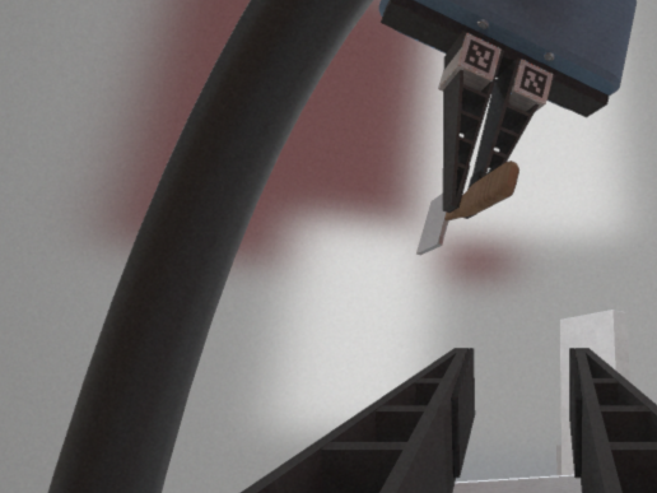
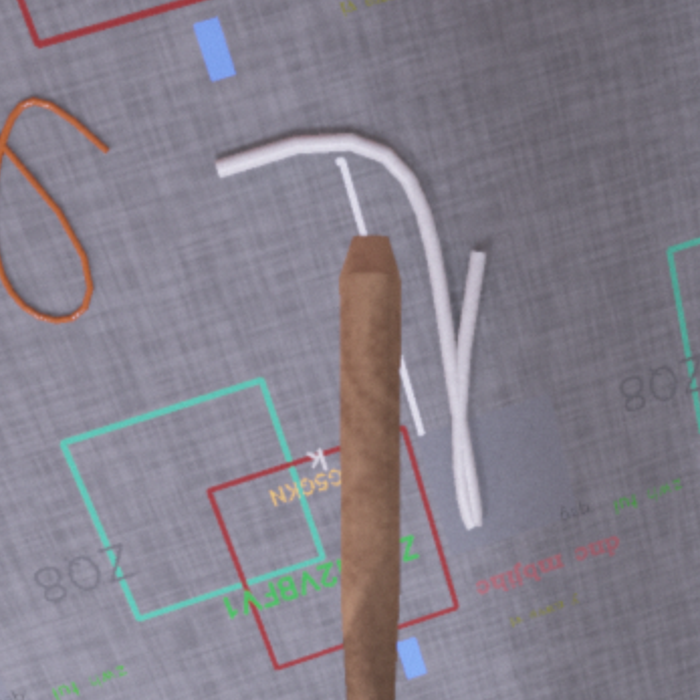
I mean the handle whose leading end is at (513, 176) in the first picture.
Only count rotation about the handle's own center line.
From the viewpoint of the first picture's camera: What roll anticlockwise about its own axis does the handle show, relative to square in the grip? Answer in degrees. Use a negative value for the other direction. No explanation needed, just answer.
0
